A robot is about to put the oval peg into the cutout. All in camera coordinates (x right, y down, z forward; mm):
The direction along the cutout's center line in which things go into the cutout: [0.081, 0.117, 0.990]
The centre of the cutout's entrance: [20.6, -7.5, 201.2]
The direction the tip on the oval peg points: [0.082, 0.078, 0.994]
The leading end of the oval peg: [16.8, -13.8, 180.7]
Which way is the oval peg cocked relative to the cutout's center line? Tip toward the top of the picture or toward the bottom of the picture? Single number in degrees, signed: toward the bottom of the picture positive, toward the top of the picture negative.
-2

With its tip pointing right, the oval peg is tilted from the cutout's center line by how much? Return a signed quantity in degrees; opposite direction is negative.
0

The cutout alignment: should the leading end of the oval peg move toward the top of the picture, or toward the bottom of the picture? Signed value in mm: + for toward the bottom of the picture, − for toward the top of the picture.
3.8

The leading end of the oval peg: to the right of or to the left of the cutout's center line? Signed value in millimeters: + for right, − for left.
-2.1
